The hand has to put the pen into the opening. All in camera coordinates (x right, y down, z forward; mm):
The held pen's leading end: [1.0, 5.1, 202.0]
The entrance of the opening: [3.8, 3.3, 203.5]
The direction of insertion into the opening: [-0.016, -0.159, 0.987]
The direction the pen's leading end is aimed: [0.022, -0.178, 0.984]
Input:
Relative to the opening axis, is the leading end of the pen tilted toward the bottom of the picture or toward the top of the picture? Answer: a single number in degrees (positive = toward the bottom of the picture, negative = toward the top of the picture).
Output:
-1
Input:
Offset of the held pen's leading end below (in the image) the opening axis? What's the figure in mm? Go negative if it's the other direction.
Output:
1.5
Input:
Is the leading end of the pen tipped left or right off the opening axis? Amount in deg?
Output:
right, 2 degrees
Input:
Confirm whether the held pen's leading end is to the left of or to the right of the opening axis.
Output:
left
